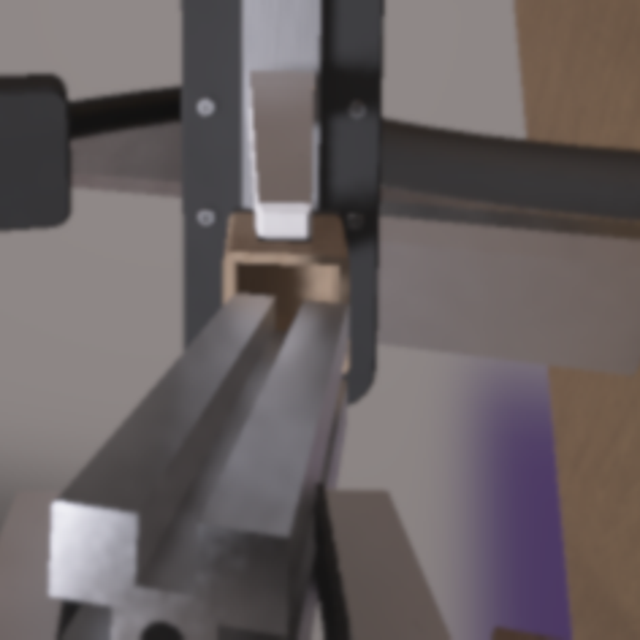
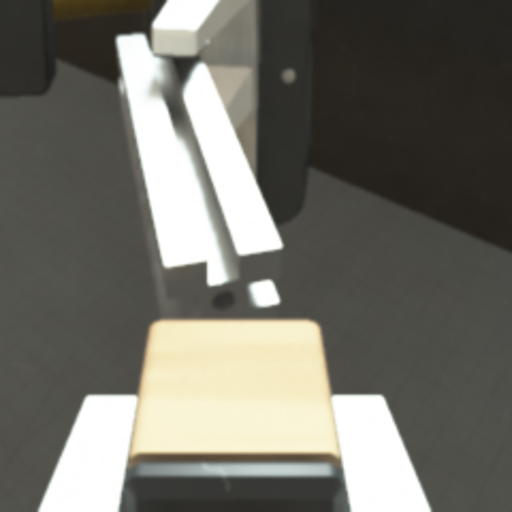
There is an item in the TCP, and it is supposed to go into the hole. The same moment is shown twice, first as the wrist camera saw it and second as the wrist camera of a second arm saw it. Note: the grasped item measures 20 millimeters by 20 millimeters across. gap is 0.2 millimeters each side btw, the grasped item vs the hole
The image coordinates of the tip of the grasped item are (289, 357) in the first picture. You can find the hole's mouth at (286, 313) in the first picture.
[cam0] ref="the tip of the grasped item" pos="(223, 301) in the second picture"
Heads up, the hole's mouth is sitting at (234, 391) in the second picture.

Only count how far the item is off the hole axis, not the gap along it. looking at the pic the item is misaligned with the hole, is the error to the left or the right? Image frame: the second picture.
to the left
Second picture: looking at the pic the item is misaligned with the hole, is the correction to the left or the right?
to the right
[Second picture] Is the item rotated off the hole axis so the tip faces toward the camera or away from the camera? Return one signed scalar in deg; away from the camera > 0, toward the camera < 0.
+7.9
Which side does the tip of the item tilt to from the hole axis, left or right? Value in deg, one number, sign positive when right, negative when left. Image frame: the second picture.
+14.0
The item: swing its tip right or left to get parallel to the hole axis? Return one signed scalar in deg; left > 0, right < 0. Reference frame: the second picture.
+14.0
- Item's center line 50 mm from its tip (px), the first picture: (239, 471)
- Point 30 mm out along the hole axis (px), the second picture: (234, 263)
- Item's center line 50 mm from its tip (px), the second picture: (175, 138)
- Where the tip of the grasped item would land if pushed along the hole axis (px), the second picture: (222, 392)
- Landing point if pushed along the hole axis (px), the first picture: (287, 304)
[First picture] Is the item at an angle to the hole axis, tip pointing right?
Yes
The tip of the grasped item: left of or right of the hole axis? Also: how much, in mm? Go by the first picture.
Right, 0.3 mm
